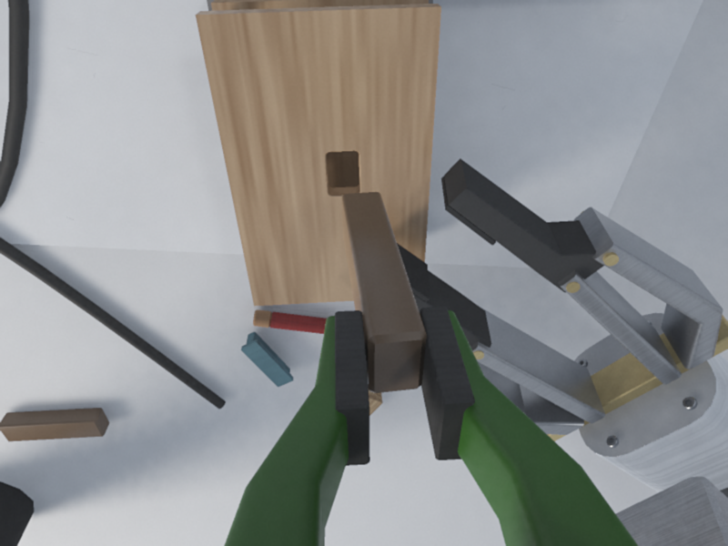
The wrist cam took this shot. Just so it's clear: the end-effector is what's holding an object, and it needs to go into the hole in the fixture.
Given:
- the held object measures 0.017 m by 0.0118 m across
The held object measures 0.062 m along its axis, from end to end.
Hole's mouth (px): (343, 174)
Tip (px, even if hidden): (361, 215)
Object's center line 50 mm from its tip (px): (387, 327)
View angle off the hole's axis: 24.9 degrees
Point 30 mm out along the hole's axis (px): (345, 215)
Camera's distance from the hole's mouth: 18.2 cm
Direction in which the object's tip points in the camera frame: [-0.12, -0.59, 0.80]
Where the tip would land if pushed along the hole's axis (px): (356, 168)
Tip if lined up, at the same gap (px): (345, 222)
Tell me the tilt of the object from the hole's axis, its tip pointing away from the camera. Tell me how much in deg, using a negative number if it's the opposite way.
-0.4
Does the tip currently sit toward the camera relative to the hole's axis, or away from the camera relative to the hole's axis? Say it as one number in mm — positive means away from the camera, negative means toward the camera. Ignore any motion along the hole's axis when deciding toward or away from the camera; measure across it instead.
-2.0
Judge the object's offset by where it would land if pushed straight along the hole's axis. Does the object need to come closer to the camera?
No.
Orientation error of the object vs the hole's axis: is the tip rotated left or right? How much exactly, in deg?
Left, 3.9 degrees
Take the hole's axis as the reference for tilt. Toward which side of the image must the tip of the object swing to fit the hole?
Right
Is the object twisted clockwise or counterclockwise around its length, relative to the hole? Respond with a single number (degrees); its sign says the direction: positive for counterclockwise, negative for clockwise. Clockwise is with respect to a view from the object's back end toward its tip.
-0.5
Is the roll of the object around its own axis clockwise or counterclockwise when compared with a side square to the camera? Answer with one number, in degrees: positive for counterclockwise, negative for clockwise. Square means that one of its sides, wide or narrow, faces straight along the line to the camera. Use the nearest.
-10.8
